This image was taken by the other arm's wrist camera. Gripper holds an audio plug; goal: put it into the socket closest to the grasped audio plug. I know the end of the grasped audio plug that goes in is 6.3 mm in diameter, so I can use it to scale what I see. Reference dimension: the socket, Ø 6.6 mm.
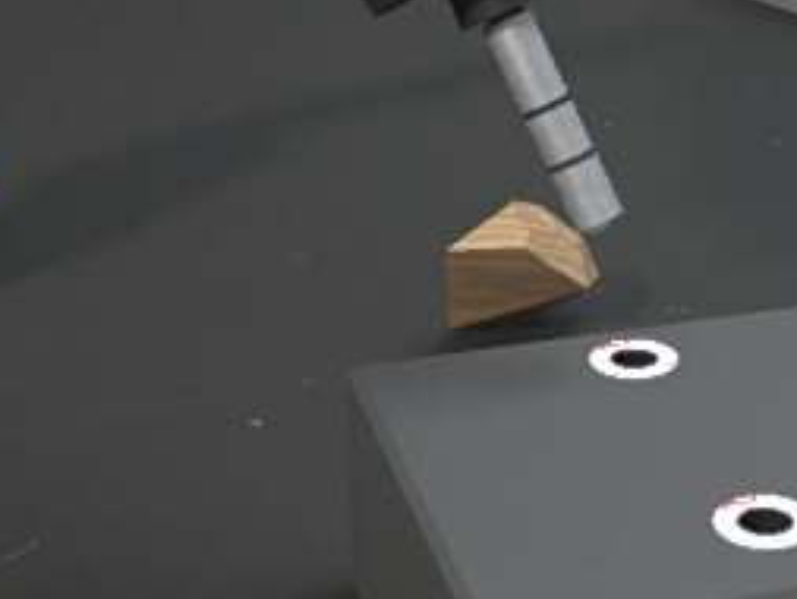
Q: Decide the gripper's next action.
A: Swing the audio plug's top 26° to the right and 14° nearer to the camera, pivoting on its tip. Shift the audio plug 4.2 mm to the right and 1.9 mm nearer to the camera. Then slide it straight in.
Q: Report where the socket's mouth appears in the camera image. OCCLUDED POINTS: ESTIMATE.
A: [634, 358]
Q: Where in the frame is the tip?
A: [603, 227]
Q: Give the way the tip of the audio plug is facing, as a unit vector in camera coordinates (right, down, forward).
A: [0.41, 0.91, 0.10]
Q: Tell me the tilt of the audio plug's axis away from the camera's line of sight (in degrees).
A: 83
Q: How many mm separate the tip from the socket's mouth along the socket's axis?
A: 17.4 mm
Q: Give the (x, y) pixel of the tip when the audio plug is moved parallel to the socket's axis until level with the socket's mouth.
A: [601, 352]
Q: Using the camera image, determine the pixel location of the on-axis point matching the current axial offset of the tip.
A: [636, 233]
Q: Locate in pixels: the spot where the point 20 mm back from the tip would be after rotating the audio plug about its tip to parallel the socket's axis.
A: [604, 77]
